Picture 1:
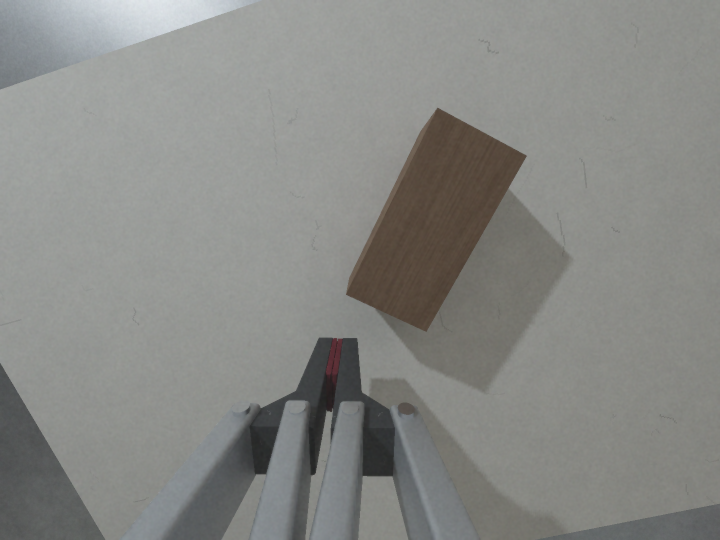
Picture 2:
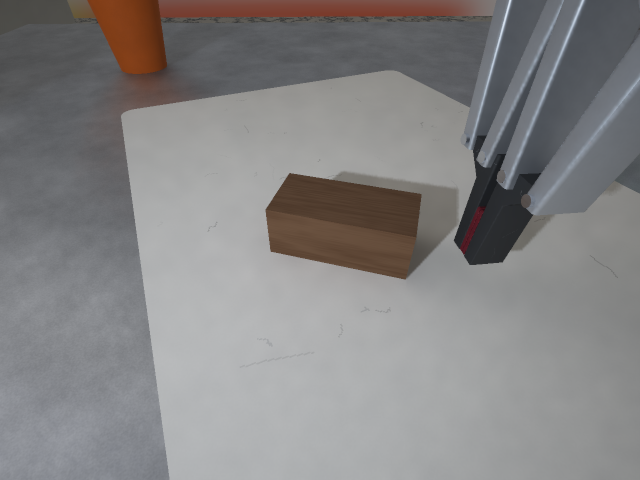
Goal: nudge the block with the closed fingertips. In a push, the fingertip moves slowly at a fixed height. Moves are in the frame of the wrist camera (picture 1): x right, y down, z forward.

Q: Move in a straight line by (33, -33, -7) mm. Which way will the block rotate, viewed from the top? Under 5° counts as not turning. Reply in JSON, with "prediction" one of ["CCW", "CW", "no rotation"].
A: {"prediction": "CCW"}
